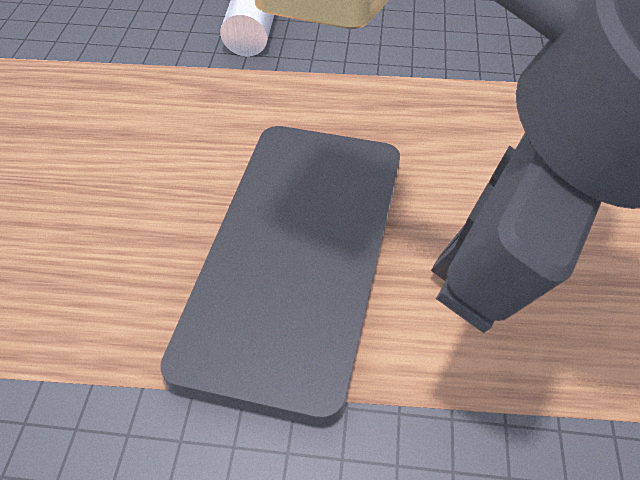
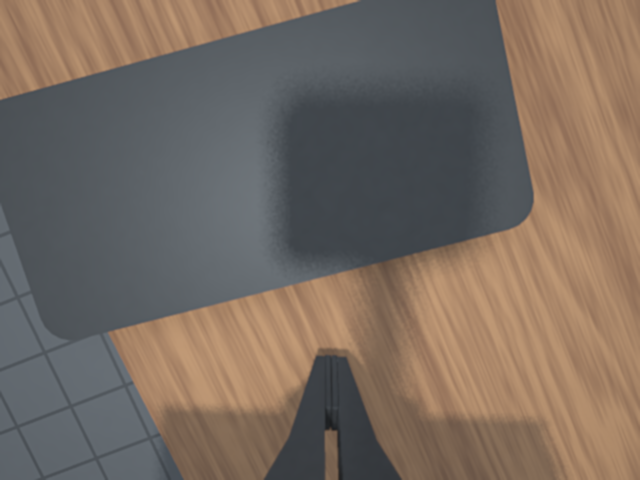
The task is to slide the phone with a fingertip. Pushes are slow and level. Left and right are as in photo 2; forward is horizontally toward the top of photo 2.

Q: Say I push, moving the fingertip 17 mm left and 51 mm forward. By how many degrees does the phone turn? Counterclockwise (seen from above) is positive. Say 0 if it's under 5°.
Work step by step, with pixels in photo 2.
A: The push goes from (330, 365) to (279, 216).
In photo 2, it goes mostly up.
The center of mass is at (260, 167).
The push's line passes through the center of mass.
Pushing up, through the center of mass, slides it with almost no turn.
Answer: 0

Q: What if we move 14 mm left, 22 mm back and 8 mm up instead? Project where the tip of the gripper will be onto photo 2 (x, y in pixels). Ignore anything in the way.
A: (288, 440)

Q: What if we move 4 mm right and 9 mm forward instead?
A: (343, 339)
